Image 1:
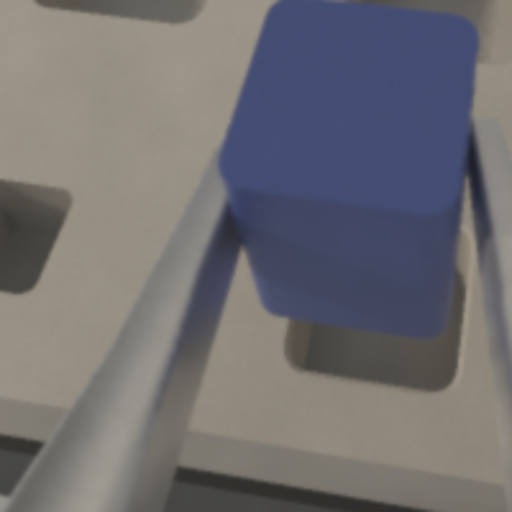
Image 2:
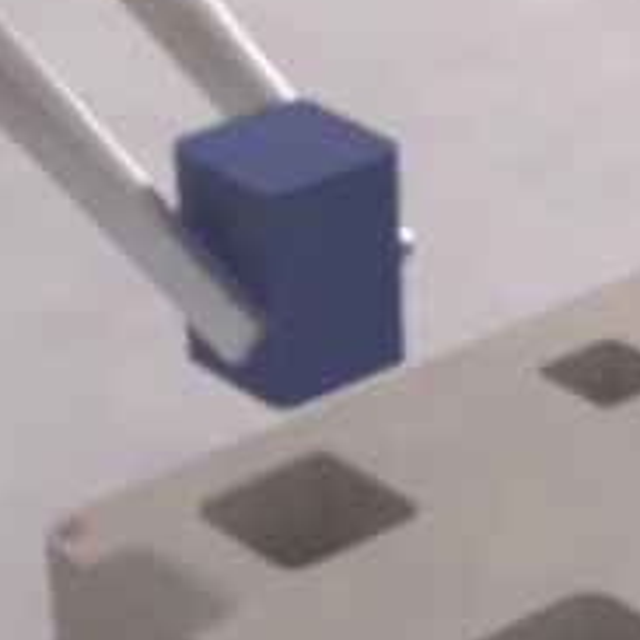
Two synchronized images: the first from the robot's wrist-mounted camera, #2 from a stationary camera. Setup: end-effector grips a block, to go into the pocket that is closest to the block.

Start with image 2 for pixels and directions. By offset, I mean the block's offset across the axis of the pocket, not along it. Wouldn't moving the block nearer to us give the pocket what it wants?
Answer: Yes
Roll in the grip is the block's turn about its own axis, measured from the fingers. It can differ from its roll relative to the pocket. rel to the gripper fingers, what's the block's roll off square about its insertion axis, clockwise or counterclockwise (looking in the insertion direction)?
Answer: clockwise
